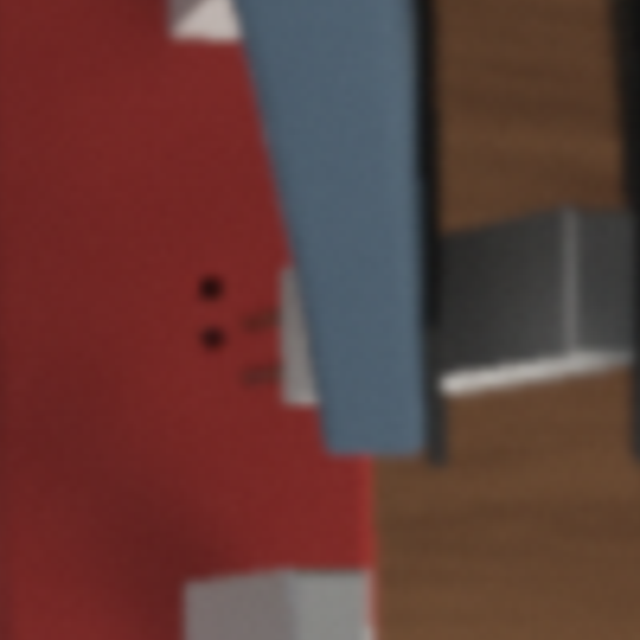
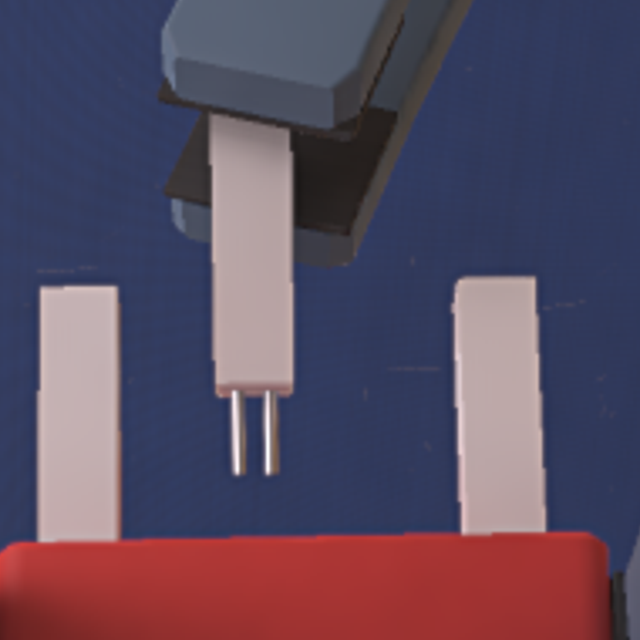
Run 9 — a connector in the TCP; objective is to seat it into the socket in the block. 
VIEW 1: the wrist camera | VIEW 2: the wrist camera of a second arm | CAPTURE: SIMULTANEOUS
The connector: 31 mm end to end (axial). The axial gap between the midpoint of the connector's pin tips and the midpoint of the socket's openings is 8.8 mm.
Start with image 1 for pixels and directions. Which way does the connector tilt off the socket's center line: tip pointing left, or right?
Left

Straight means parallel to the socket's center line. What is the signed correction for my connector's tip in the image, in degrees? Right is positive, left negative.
16°

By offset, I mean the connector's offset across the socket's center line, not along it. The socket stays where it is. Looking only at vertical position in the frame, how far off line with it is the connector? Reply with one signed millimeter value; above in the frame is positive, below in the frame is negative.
-3 mm

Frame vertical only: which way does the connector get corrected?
Toward the top
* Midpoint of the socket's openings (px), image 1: (211, 311)
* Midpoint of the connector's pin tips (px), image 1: (249, 350)
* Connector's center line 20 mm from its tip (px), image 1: (469, 309)
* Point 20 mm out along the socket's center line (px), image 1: (300, 265)
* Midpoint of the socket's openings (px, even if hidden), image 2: (292, 578)
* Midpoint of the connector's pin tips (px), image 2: (255, 474)
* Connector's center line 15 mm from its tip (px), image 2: (252, 276)
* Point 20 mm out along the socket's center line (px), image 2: (287, 342)
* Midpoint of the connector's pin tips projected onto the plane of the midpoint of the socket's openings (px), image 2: (257, 578)
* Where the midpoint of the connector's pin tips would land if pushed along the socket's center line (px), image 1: (212, 366)

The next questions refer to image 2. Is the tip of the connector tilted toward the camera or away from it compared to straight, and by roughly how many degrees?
Away from the camera, 16°

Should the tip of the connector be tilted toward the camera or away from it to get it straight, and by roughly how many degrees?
Toward the camera, 16°
